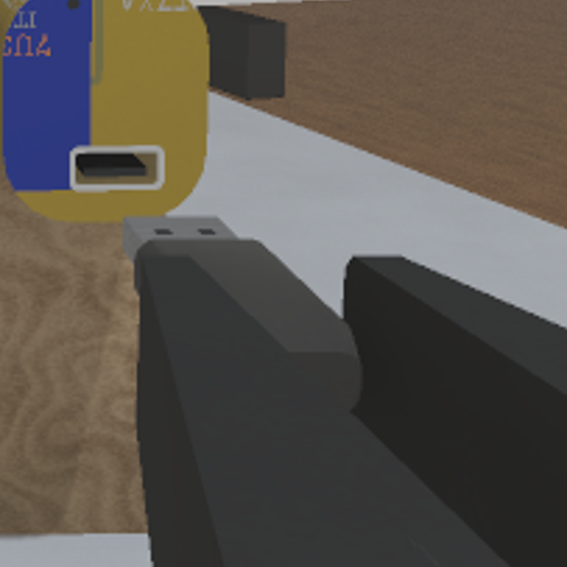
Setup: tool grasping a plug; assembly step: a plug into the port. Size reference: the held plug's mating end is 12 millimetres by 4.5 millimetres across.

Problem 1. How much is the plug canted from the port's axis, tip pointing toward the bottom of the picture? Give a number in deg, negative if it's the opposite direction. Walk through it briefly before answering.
Tip at x=169, y=232
10 mm back along its center line: x=194, y=262
If it were straight, that would be at x=194, y=262
The difference has a component of 0.0 px toward the top of the picture
At about 8.12 px/mm, that's 0.0 / 8.12 = 0.0 mm
Its tail end leans asin(0.0 / 10) = 0° that way
=> 0
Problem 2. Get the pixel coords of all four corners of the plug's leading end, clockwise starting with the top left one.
x=123, y=215, x=218, y=215, x=216, y=249, x=121, y=249
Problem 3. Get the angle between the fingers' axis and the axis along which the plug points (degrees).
0
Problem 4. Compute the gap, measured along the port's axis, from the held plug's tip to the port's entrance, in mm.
28.7
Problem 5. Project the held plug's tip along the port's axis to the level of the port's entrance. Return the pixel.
x=115, y=167
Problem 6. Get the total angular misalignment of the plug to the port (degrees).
0
